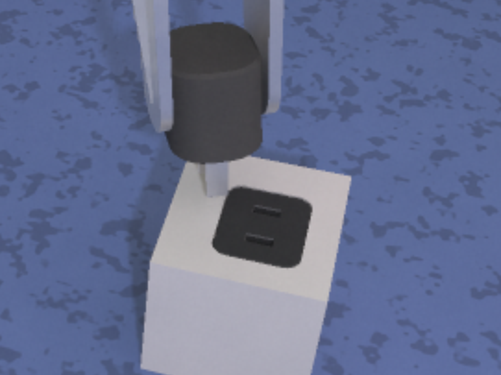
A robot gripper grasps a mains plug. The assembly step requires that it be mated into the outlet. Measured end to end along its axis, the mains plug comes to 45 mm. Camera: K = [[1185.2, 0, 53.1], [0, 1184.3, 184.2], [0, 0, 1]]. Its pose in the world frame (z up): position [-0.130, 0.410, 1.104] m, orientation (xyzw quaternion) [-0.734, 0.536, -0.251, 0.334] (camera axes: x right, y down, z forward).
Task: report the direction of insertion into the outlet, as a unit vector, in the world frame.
[0.00, 0.00, -1.00]

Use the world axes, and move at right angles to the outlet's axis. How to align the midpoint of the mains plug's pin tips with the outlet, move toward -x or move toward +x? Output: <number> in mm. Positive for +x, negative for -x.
-11.9

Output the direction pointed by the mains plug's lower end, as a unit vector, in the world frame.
[-0.08, -0.14, -0.99]

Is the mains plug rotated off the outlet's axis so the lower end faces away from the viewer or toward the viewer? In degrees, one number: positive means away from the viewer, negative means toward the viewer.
-6

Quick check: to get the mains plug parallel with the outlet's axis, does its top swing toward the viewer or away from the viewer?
Toward

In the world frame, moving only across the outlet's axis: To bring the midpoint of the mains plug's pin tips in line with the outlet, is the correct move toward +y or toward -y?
-y

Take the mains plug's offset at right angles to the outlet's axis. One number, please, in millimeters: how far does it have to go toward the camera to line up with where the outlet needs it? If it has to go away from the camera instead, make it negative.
+13.4 mm

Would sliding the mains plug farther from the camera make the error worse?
Yes

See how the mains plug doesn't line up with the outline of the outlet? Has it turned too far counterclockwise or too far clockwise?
counterclockwise

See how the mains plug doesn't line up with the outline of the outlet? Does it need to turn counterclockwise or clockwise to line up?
clockwise

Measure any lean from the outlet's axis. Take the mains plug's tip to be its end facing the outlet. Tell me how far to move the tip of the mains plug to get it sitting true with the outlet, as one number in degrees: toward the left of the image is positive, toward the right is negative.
8°

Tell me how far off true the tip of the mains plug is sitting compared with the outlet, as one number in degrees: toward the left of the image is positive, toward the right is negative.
-8°
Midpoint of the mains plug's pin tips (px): x=213, y=183
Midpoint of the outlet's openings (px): x=263, y=225
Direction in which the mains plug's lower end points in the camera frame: [0.10, 0.83, 0.55]
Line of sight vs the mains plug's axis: 56°
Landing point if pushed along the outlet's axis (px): x=212, y=187
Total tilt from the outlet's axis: 10°
